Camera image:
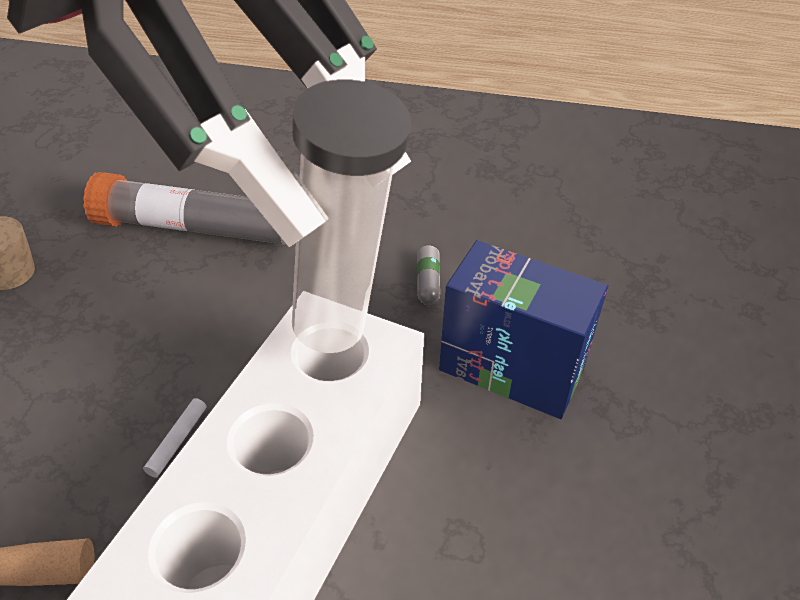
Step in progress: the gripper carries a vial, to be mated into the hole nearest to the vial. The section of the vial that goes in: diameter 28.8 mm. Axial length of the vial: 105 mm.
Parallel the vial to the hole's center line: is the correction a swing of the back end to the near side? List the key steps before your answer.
Bottom at [328, 324]
50 mm back along its center line: [337, 240]
If it were straight, that would be at [320, 228]
The difference has a component of 11.5 px to the near side
At about 1.91 px/mm, that's 11.5 / 1.91 = 6.0 mm
Its back end leans asin(6.0 / 50) = 7° that way, so its bottom points to the far side
Final answer: No
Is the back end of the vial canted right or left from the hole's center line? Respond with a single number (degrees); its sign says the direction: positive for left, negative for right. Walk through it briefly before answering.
Bottom at [328, 324]
50 mm back along its center line: [337, 240]
If it were straight, that would be at [320, 228]
The difference has a component of 16.4 px right
At about 2.88 px/mm, that's 16.4 / 2.88 = 5.7 mm
Its back end leans asin(5.7 / 50) = 7° that way, so its bottom points left
Final answer: -7
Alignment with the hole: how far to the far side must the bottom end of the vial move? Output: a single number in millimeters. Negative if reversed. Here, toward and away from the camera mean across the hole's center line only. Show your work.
Bottom at [328, 324], hole at [330, 350]
Gap along the axis ≈ 24.0 mm
Pushed straight in, it lands at [331, 362]
Its miss has a component of 11.4 px to the near side
Scale that way ≈ 1.83 px/mm
Offset = 11.4 / 1.83 = 6.2 mm
Final answer: 6.2
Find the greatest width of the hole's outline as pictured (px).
69
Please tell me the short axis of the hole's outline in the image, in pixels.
53
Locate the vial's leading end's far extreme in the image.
[326, 298]
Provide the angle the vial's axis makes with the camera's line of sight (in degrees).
35
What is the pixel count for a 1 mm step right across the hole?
2.4
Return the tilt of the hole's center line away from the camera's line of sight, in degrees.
40
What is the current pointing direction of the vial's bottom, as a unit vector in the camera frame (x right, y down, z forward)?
[-0.14, 0.60, 0.79]
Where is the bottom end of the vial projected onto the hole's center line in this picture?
[327, 312]
